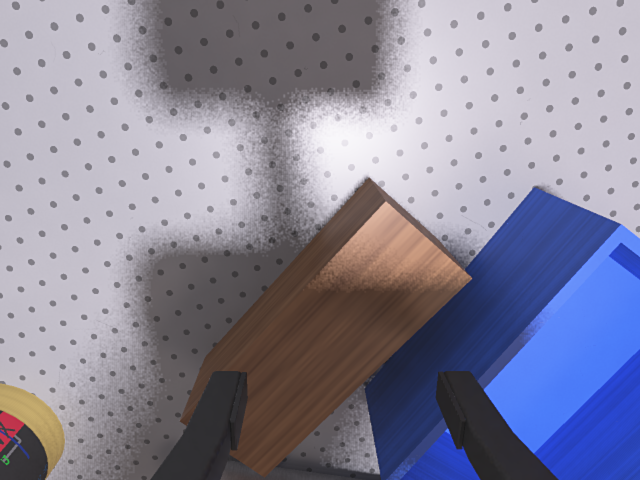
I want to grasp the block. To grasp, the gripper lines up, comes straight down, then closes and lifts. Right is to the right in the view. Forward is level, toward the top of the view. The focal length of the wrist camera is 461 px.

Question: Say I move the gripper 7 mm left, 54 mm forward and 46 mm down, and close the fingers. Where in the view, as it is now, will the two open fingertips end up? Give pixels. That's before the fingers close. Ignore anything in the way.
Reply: [236, 176] and [393, 178]

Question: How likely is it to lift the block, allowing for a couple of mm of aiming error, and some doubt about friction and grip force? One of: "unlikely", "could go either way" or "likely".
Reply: unlikely

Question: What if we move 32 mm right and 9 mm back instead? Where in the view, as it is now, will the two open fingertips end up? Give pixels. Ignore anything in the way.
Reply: [356, 408] and [540, 407]

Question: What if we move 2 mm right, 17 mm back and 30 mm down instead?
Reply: [265, 376] and [416, 375]
